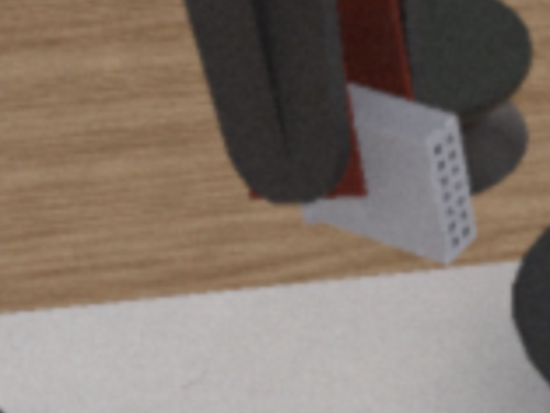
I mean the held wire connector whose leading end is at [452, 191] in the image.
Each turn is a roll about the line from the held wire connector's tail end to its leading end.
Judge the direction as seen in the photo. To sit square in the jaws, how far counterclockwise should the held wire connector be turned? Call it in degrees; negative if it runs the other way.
-19.8
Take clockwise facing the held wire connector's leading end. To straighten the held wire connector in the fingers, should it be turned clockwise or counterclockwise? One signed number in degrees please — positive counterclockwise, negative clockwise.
-19.8
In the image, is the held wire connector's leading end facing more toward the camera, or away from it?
Toward
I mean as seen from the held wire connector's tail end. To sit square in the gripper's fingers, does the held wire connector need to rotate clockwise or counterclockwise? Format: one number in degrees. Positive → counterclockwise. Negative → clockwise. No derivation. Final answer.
19.8
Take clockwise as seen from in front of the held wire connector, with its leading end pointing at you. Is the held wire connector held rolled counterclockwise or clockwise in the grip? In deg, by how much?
Counterclockwise, 19.8°
